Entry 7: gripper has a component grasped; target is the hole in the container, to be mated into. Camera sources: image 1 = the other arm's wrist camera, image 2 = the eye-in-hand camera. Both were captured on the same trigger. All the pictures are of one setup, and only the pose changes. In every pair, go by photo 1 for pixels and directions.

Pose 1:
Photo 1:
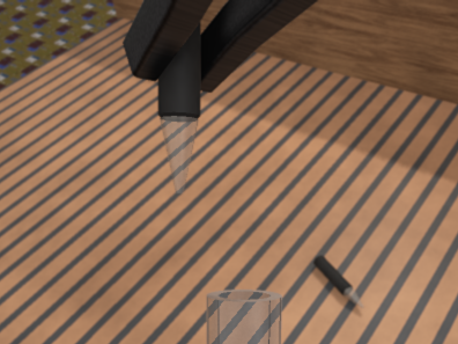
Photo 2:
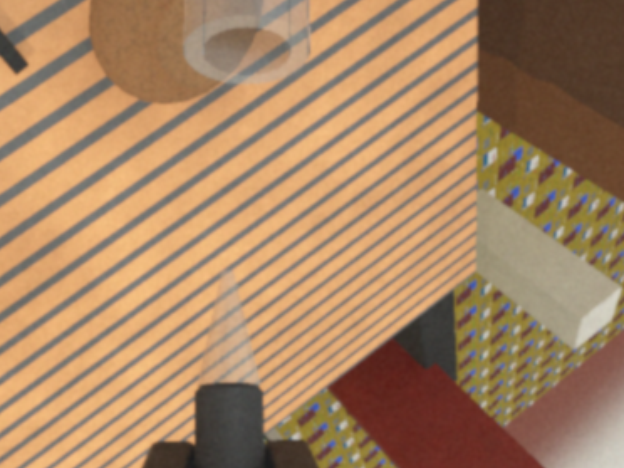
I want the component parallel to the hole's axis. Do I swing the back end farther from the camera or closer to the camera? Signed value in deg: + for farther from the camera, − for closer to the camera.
3
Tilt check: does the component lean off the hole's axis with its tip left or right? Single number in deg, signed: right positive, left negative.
0
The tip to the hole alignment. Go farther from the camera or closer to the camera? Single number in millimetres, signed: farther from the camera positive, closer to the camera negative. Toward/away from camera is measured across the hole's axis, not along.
-25.9
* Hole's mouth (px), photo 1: (244, 295)
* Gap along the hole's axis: 26.4 mm

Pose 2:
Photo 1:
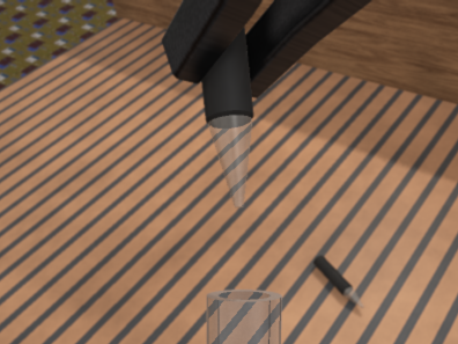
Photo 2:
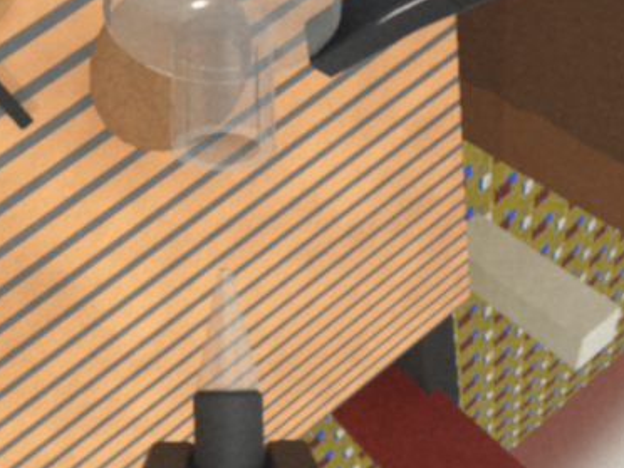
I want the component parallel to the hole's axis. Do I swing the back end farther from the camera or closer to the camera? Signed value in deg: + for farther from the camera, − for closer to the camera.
-6
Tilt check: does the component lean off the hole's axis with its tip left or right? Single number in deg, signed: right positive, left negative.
7
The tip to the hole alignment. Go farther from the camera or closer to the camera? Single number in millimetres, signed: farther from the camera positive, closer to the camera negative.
-1.6
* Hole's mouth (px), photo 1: (244, 295)
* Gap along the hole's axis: 22.2 mm

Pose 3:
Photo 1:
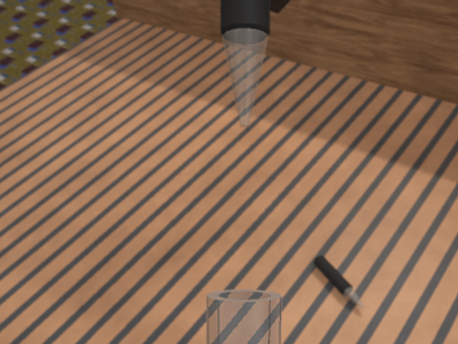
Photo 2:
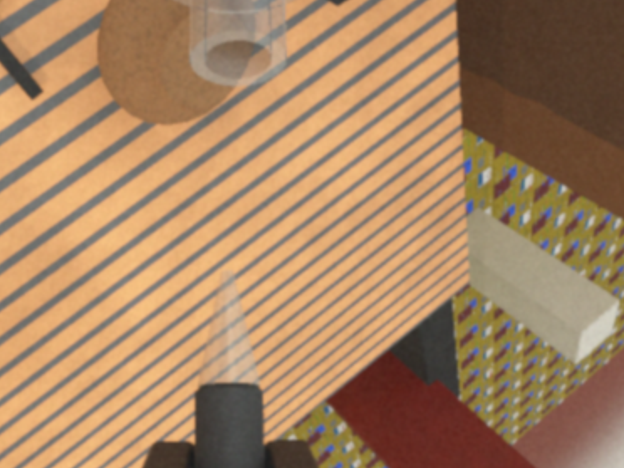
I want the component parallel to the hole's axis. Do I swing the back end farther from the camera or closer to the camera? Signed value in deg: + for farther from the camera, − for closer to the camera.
0
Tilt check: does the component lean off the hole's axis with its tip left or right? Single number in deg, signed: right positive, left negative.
0
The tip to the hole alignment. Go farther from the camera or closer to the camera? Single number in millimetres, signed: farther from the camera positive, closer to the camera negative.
-4.3
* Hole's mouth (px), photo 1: (244, 295)
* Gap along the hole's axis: 42.4 mm

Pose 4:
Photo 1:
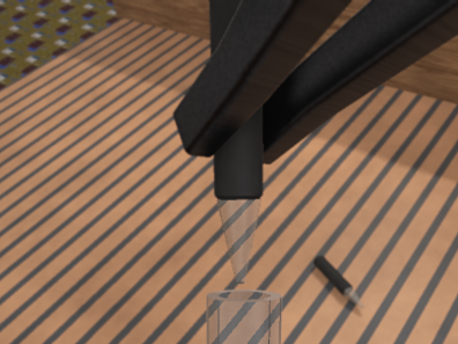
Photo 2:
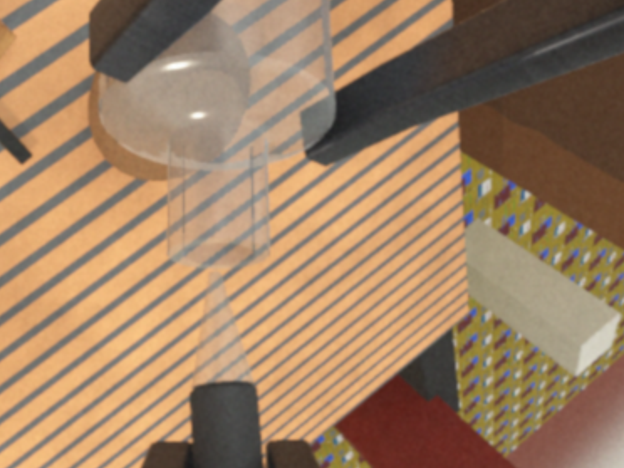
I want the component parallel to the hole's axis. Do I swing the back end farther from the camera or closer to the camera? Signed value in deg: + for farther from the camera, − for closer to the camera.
4
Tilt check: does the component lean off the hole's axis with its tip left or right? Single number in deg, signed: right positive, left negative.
1
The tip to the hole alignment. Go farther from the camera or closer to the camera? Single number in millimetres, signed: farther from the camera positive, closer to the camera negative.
-2.3
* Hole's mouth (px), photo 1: (244, 295)
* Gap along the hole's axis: 2.8 mm

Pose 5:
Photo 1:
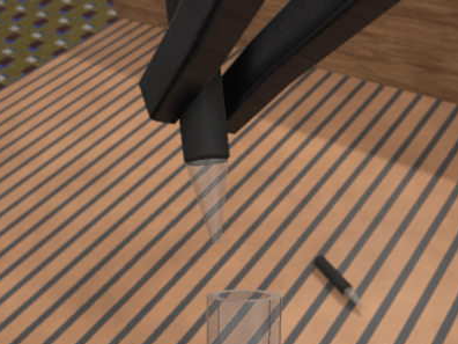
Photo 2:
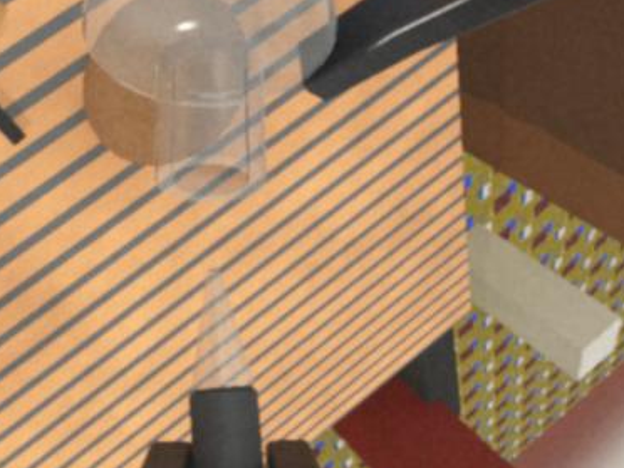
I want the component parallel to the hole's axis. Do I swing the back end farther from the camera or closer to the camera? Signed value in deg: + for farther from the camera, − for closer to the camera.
-2
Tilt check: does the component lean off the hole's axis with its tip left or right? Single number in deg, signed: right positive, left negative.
7
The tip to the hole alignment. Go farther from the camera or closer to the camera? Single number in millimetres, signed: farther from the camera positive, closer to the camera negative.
-8.1
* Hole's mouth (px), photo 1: (244, 295)
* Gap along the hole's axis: 12.7 mm

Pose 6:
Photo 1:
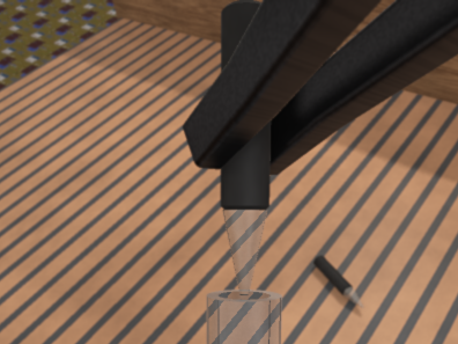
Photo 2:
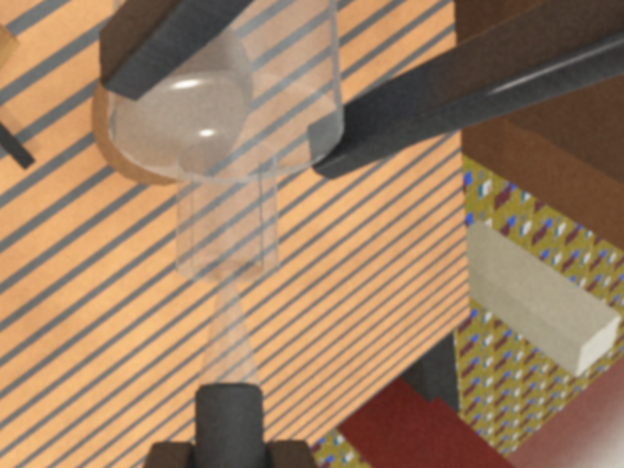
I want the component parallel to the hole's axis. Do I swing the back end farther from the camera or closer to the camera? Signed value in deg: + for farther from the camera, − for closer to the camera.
0
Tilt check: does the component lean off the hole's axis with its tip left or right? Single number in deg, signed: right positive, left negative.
0
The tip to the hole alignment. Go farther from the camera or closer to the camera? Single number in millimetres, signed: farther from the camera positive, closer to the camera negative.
0.0
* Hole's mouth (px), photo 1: (244, 295)
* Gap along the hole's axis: 0.1 mm
